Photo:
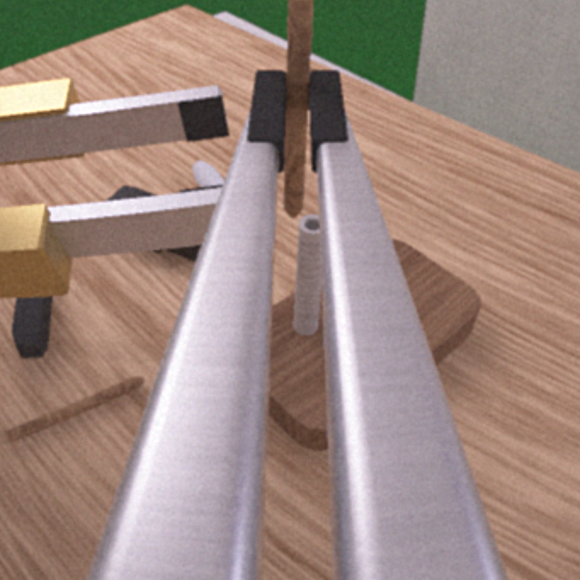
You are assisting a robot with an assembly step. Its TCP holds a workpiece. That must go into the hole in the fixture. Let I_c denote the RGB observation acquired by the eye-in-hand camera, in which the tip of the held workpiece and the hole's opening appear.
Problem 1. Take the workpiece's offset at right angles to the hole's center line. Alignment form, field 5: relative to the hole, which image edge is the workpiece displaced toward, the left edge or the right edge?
Left edge
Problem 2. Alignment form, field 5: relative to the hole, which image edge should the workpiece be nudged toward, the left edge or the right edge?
Right edge
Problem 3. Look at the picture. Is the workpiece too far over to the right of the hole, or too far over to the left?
left
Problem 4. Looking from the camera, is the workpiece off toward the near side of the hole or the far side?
Near side
